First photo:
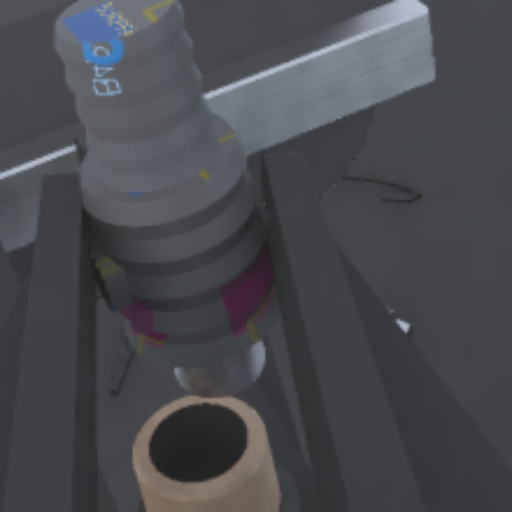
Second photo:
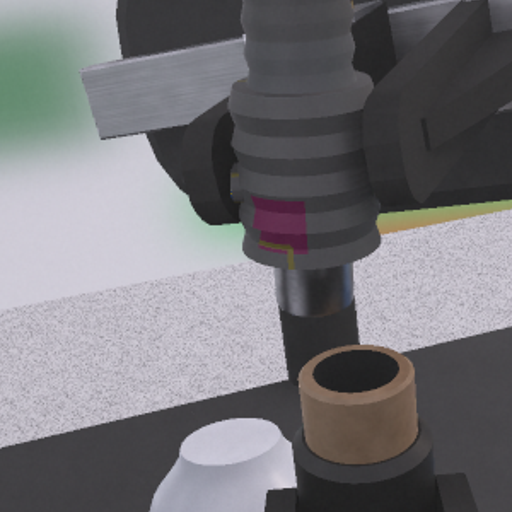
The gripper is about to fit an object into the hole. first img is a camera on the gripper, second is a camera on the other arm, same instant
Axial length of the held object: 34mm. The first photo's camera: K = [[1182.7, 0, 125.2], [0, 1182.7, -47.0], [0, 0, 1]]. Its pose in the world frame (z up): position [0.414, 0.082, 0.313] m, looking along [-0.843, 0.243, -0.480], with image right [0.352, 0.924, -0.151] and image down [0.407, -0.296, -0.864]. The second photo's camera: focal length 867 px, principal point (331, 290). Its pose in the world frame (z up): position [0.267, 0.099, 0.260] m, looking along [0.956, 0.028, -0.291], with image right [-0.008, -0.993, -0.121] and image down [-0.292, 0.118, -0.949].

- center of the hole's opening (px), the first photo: (198, 441)
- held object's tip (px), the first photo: (221, 365)
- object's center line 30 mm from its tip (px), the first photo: (127, 56)
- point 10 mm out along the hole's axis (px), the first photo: (174, 351)
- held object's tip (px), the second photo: (315, 300)
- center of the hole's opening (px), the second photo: (355, 370)
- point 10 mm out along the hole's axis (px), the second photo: (347, 279)
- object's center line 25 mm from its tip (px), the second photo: (298, 38)
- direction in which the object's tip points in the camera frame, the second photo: [0.05, 0.91, 0.42]
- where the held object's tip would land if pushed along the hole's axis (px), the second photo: (322, 368)
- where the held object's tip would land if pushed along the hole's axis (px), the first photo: (238, 433)
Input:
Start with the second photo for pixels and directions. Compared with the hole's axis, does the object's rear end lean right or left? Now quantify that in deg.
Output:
right, 2.3°
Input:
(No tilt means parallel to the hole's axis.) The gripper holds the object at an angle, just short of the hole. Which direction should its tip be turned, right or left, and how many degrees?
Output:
Right, 2.3 degrees
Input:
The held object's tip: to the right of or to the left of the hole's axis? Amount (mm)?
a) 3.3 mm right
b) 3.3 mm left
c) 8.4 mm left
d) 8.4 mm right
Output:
b
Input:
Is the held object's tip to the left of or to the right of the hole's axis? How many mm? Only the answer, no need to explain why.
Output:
left, 3.3 mm
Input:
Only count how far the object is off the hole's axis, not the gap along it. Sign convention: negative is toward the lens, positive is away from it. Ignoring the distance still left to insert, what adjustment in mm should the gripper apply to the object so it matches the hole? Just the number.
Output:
-1.1
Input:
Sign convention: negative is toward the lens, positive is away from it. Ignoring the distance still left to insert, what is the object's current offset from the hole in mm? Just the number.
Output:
1.1
